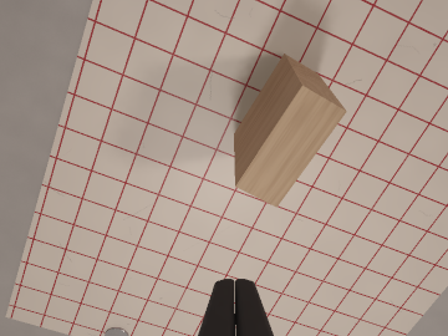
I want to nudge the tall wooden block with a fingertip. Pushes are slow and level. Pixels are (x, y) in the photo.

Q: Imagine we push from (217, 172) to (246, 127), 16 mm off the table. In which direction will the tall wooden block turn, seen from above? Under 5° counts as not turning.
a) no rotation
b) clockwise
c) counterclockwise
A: b
